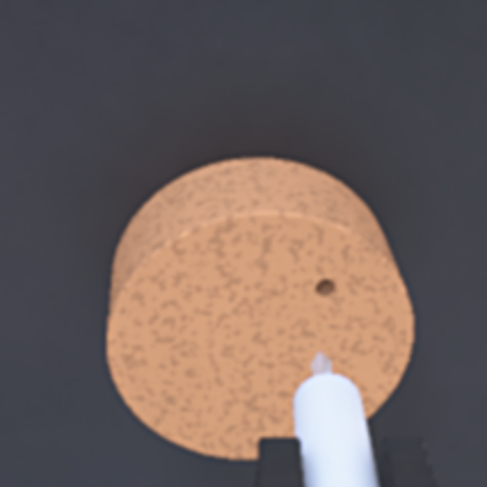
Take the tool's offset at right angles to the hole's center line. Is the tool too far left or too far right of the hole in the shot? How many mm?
Left, 4.8 mm
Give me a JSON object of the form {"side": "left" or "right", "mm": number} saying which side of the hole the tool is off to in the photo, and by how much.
{"side": "left", "mm": 4.8}
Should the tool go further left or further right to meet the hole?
right
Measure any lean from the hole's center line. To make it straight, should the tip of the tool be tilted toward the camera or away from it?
The tip should be tilted 13° toward the camera.
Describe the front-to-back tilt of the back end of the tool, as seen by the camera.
Leaning toward the camera
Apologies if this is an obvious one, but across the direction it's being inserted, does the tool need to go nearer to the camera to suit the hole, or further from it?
nearer
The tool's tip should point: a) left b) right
a
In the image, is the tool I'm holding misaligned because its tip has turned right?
Yes
